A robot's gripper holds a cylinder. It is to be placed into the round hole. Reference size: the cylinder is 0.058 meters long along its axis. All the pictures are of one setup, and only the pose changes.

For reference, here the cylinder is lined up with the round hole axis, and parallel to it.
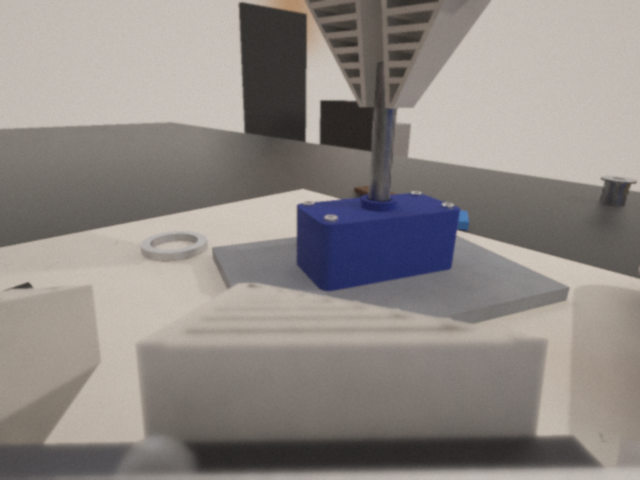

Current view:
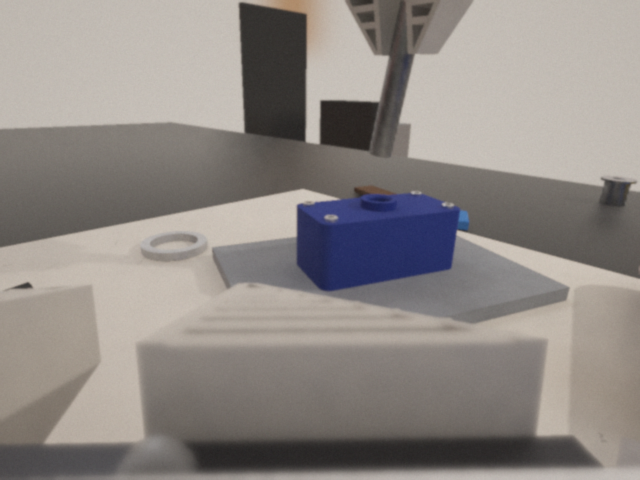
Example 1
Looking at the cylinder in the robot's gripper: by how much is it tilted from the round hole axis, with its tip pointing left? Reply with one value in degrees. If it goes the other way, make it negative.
8

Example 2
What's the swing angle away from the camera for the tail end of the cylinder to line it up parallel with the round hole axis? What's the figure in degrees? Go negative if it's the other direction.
6

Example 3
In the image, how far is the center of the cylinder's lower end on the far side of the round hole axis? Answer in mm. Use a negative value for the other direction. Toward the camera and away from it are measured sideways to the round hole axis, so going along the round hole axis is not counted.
-3.5

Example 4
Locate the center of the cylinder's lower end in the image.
[380, 154]

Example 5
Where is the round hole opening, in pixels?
[378, 198]

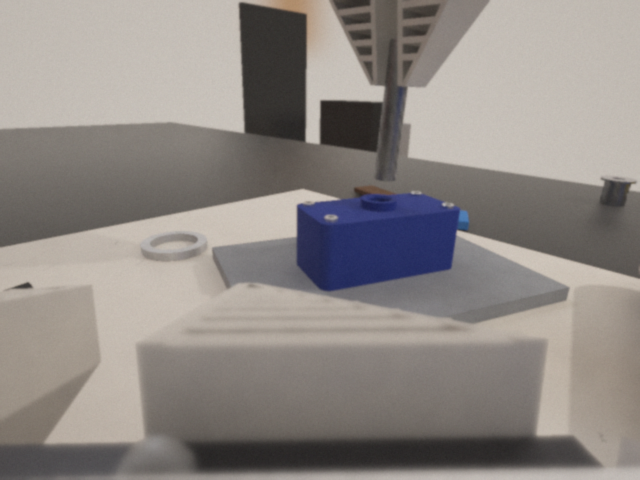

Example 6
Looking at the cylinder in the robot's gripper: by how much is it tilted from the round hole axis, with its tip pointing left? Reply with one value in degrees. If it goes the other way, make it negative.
3

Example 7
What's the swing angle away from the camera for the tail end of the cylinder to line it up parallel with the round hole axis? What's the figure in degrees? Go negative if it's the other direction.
2

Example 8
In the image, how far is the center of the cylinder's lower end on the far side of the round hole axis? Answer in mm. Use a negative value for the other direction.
3.3

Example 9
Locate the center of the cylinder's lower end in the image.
[384, 178]

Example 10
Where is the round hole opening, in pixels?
[378, 198]

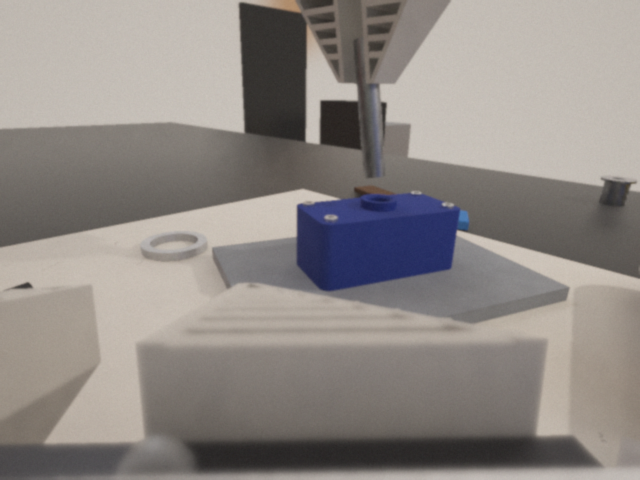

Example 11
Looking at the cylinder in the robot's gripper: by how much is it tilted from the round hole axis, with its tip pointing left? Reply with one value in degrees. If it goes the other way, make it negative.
-8

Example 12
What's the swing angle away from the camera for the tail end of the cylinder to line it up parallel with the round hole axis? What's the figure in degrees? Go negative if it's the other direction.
-6

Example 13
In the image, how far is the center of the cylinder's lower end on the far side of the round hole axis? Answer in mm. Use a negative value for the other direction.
-1.1

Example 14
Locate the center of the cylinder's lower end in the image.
[374, 176]

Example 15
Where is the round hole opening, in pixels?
[378, 198]

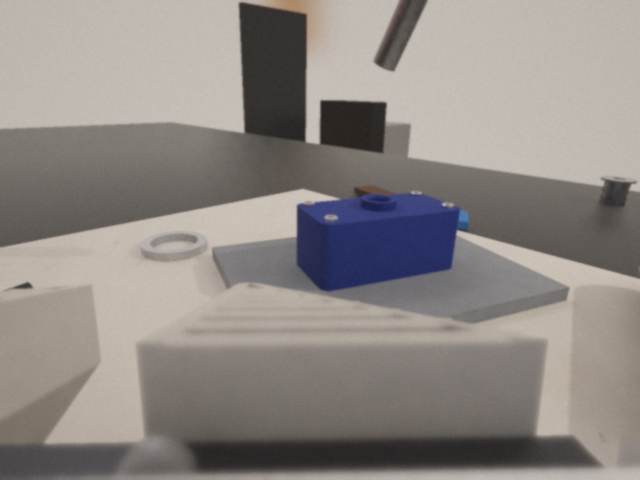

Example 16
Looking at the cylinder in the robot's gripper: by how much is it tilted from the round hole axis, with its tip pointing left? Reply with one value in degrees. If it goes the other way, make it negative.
22

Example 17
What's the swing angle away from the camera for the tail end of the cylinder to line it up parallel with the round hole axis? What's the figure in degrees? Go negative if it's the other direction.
18

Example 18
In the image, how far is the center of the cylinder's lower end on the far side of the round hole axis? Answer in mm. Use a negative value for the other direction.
-2.9

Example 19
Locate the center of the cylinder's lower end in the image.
[384, 65]

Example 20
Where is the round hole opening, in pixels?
[378, 198]

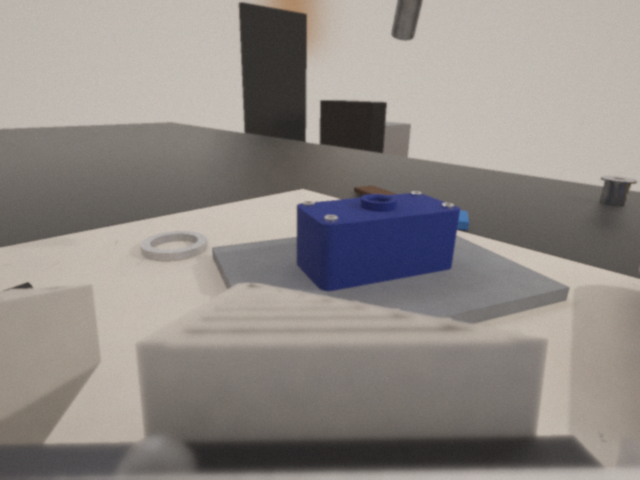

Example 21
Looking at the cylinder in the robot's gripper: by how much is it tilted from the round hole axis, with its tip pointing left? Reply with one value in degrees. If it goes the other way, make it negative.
7

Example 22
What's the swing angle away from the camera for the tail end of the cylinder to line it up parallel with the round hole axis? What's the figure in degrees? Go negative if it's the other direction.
31

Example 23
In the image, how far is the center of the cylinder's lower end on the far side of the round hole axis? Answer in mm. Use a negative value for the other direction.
6.9

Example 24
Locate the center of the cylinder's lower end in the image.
[402, 34]

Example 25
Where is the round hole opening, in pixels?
[378, 198]

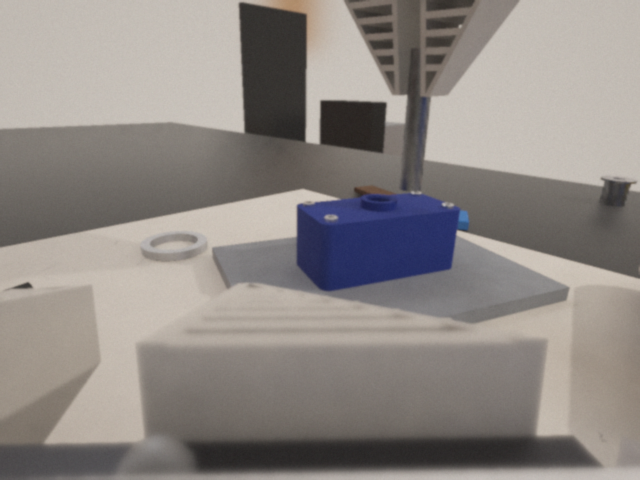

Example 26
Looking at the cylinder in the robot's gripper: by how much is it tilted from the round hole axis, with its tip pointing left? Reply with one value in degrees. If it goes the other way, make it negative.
0

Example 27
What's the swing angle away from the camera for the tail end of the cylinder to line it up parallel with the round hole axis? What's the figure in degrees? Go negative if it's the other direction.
2

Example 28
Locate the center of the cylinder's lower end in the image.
[410, 188]

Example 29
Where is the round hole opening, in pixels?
[378, 198]
